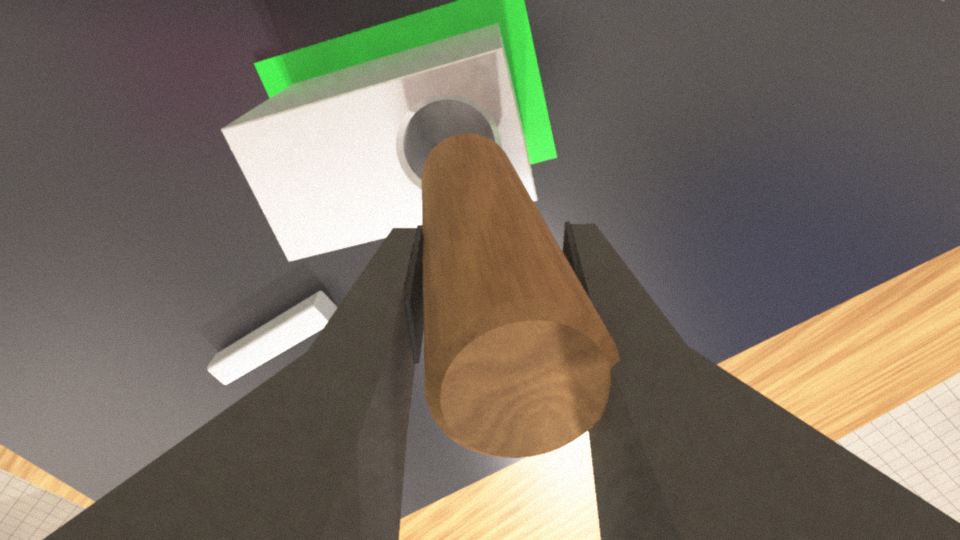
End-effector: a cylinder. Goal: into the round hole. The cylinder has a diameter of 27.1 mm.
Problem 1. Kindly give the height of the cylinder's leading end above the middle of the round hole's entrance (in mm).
10.3 mm
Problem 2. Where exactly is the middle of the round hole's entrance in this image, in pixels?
[448, 148]
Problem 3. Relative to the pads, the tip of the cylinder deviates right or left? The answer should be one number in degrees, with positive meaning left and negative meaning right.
7
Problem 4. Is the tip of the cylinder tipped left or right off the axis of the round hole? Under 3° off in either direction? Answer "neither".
Left
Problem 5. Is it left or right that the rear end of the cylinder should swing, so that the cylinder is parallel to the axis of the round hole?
Left
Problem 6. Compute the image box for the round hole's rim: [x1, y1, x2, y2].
[402, 101, 494, 191]
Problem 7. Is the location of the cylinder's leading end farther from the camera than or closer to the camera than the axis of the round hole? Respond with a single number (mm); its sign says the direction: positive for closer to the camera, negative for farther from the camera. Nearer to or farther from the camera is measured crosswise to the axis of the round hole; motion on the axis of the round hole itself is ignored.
-4.5
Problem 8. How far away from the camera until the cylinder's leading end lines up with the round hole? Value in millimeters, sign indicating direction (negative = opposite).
-4.5
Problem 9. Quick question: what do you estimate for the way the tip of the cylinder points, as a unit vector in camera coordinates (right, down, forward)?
[-0.10, -0.44, 0.89]
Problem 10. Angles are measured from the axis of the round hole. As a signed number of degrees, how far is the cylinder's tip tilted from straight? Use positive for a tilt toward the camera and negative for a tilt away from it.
-5°
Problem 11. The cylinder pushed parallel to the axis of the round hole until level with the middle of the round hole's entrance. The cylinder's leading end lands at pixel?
[468, 166]
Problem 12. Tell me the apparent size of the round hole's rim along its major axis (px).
94 px
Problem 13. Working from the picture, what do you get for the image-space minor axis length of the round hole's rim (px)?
90 px
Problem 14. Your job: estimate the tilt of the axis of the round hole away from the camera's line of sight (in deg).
18°
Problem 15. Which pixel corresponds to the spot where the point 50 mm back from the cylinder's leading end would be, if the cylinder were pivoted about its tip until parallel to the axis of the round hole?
[458, 257]
